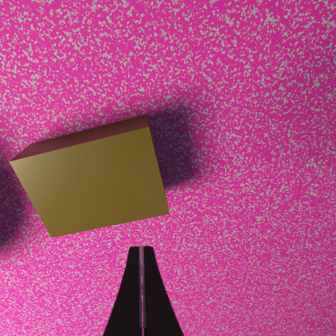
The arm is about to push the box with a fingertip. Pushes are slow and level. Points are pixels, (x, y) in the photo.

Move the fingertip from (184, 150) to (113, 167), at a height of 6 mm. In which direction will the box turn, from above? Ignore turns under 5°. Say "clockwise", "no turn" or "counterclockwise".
no turn
